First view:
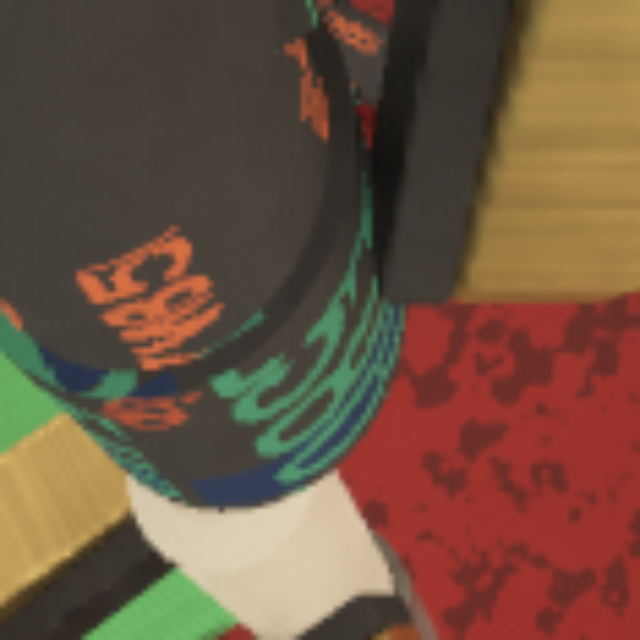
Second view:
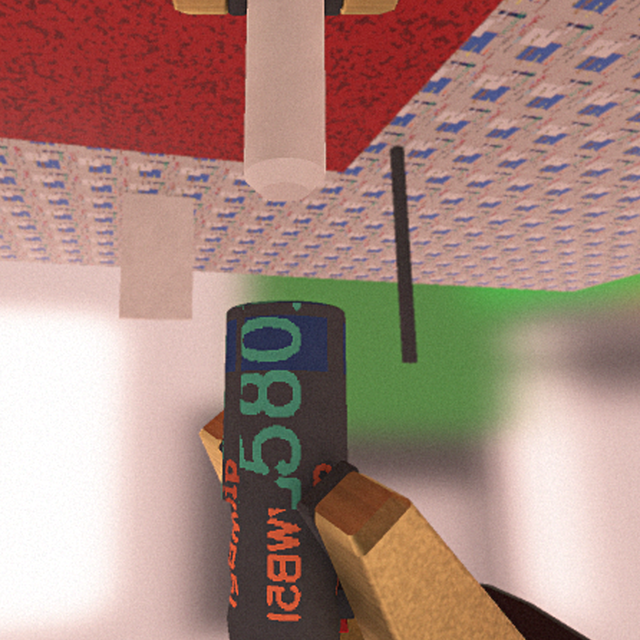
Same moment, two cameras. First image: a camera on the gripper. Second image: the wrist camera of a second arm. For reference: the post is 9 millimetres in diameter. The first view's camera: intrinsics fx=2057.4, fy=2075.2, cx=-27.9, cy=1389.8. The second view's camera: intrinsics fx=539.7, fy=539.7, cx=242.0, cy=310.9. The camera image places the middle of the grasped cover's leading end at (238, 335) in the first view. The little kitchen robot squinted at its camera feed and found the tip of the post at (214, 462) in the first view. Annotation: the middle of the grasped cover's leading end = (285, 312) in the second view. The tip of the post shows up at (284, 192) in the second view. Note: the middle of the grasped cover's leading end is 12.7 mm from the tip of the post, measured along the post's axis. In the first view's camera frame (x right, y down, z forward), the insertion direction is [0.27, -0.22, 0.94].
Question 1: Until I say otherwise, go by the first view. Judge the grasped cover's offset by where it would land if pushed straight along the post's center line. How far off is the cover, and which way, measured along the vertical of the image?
2 mm toward the top

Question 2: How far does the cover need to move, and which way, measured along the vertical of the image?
2 mm toward the bottom
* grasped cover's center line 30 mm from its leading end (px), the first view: (67, 42)
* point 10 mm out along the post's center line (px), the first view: (176, 414)
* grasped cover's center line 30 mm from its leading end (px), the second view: (283, 601)
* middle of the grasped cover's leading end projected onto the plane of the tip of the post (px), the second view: (285, 205)
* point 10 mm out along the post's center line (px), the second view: (283, 280)
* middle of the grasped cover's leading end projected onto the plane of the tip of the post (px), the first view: (280, 407)

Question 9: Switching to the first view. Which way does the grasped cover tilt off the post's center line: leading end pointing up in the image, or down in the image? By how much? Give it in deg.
0°

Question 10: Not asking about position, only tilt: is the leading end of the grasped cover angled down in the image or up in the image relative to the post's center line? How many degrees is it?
0°

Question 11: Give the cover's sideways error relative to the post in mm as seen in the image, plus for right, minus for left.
+3 mm

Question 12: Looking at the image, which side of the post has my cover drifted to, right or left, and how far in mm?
Right, 3 mm

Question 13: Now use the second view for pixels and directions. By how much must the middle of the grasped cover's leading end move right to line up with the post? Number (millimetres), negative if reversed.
0
